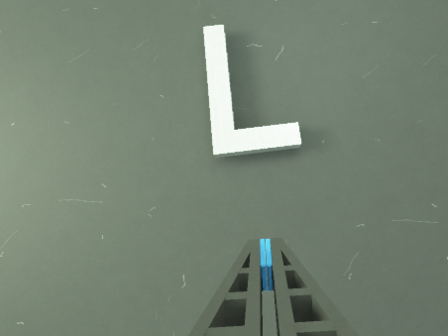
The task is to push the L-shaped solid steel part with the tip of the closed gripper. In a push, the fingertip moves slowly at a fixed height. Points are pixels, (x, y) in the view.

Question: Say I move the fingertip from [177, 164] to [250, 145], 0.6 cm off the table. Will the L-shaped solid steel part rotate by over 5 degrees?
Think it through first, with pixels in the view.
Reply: In the view, it goes mostly right.
The center of mass is at [234, 103].
The push's line passes below the center of mass.
Pushing right, below the center of mass, turns it counterclockwise.
Answer: Yes
